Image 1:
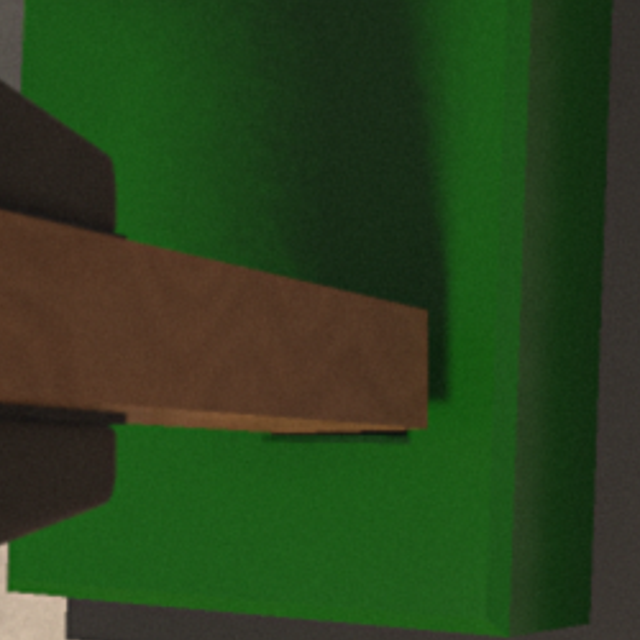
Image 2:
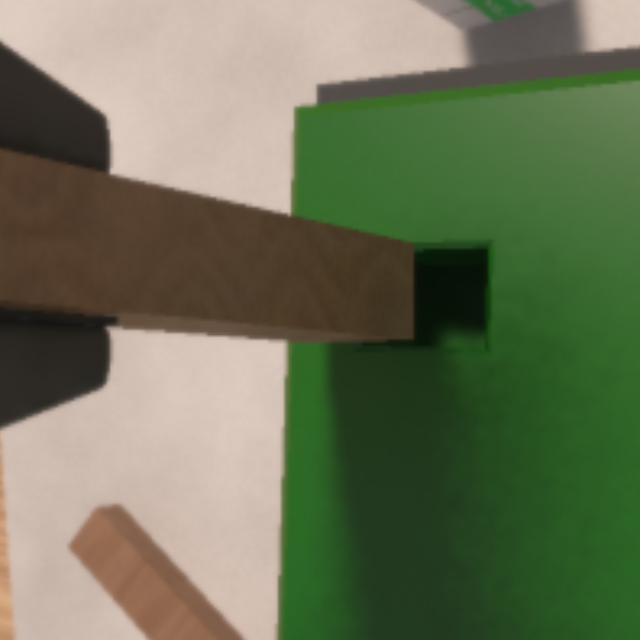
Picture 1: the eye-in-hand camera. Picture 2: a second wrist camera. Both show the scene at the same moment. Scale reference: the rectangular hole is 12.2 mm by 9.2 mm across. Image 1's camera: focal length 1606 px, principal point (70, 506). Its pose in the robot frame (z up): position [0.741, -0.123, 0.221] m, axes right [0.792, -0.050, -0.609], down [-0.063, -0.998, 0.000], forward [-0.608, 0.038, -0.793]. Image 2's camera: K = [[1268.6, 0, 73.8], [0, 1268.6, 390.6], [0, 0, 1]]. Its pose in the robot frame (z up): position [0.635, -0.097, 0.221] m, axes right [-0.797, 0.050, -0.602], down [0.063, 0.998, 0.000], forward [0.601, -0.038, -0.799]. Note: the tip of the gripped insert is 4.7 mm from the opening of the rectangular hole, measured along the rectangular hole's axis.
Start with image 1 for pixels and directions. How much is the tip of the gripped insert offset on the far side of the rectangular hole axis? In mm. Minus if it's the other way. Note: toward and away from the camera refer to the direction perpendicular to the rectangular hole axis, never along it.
-4.2

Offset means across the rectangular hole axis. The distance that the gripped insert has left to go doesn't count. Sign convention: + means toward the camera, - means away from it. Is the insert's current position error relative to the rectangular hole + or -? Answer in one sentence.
The error is +.

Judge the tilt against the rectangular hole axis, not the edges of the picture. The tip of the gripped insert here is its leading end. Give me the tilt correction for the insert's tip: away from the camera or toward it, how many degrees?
Toward the camera, 3°

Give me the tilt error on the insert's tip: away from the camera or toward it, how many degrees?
Away from the camera, 3°

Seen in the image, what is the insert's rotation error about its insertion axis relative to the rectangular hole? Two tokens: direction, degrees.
anticlockwise 2

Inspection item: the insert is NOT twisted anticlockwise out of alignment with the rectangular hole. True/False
False
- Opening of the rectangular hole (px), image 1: (335, 377)
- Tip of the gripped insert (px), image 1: (356, 373)
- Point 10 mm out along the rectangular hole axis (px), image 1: (271, 368)
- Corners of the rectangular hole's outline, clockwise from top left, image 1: (271, 321), (407, 316), (403, 435), (267, 434)
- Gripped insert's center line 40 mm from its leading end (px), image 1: (52, 331)
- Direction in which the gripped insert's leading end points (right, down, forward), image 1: [0.57, -0.01, 0.82]
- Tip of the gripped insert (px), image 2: (357, 294)
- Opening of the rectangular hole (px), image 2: (420, 298)
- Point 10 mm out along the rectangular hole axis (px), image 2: (376, 291)
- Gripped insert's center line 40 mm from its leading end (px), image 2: (83, 254)
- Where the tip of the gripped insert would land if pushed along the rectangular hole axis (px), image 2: (377, 297)
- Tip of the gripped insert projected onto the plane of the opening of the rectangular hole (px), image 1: (384, 377)
